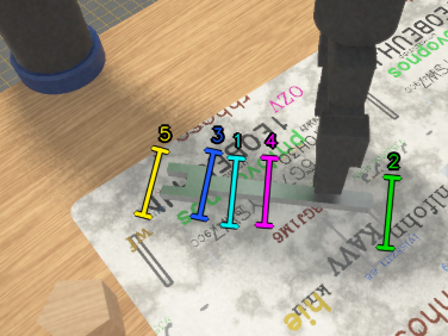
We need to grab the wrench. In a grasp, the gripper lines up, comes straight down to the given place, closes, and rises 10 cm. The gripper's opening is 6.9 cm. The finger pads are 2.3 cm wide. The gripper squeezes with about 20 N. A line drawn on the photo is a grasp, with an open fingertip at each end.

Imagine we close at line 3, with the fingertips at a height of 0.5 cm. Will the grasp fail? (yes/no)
no
